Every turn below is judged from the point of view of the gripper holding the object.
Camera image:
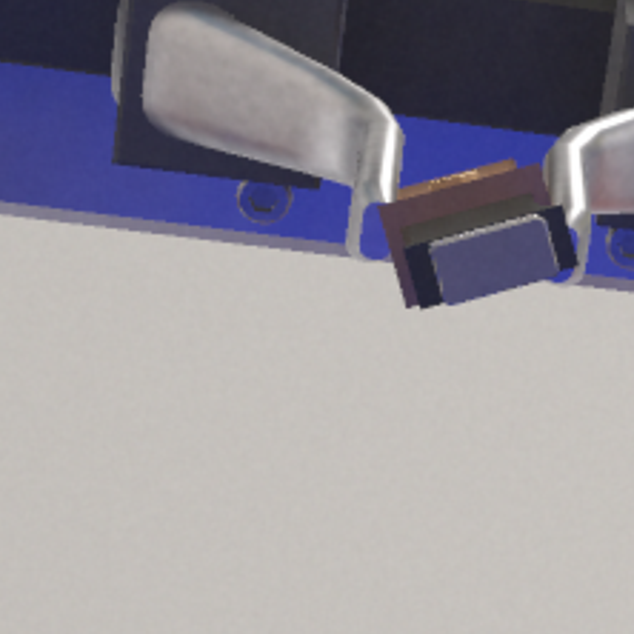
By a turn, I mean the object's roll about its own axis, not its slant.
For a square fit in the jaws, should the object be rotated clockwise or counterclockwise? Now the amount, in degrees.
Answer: 23 deg counterclockwise
